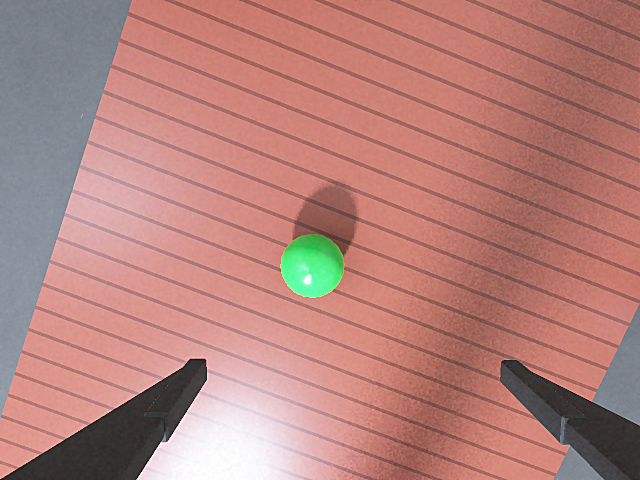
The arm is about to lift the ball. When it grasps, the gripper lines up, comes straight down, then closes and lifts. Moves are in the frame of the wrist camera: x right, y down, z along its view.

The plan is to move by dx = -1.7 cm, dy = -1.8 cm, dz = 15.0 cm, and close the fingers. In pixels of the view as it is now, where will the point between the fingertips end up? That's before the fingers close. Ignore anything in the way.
(310, 271)

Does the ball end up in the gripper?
Yes.
